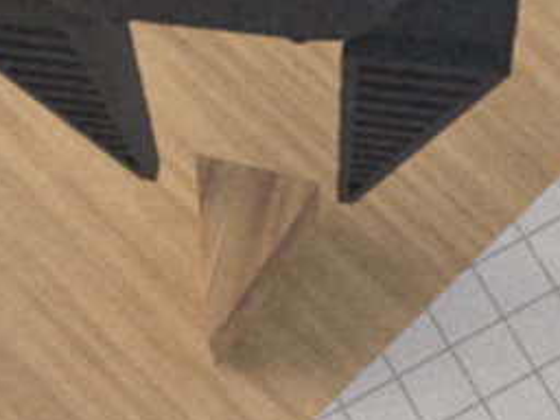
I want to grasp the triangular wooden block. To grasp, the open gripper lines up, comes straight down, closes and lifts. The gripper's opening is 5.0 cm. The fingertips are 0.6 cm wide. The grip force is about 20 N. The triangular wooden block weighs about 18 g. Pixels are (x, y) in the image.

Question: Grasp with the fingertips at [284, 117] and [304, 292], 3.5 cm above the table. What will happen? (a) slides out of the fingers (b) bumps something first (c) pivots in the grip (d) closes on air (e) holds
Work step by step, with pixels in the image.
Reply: Way in: clear.
Between the pads: nothing. They close 0.2 cm short of it.
Answer: d
